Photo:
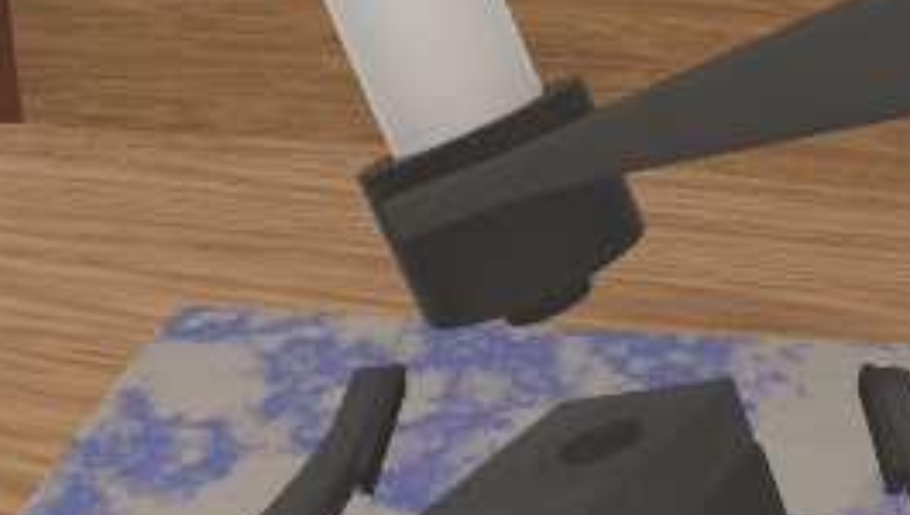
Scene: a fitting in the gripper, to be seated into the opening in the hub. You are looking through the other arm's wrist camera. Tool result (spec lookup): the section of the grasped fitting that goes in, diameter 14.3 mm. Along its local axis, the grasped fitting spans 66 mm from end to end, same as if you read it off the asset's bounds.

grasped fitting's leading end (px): (549, 304)
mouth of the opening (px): (601, 442)
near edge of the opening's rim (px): (607, 457)
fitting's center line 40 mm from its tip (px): (438, 56)
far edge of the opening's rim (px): (595, 428)
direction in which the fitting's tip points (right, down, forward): [0.38, 0.89, 0.27]
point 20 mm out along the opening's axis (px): (552, 323)

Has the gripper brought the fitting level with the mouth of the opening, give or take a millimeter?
no
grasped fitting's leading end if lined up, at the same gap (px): (546, 308)
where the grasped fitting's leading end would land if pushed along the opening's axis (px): (604, 437)

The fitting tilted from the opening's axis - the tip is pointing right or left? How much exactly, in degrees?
right, 3 degrees

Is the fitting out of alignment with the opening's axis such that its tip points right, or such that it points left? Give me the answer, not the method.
right

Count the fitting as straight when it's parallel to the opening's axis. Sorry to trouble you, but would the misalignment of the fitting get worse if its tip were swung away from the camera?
Yes
